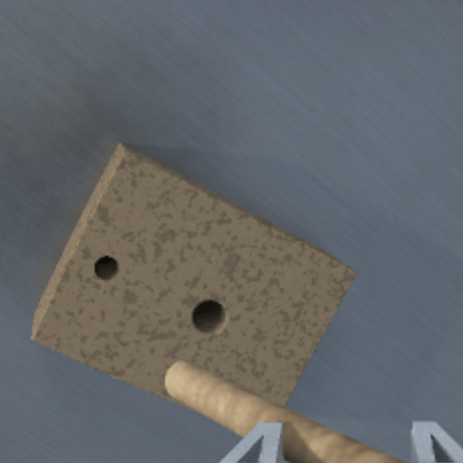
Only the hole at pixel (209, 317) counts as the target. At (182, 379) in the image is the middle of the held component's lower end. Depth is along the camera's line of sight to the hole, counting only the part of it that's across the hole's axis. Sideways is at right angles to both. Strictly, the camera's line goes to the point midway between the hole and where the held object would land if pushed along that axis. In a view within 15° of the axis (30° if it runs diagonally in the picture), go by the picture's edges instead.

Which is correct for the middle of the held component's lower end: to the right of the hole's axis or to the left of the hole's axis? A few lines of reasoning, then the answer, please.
Tip at (182, 379), hole at (209, 317)
Gap along the axis ≈ 37.7 mm
Pushed straight in, it lands at (159, 323)
Its miss has a component of 47.6 px left
Scale that way ≈ 4.08 px/mm
Offset = 47.6 / 4.08 = 11.7 mm
Answer: left
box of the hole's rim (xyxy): [193, 300, 226, 333]
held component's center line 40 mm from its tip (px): (309, 445)
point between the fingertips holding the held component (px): (347, 442)
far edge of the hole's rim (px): (217, 331)
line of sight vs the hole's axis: 20°
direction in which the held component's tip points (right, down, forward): [-0.69, -0.12, 0.71]
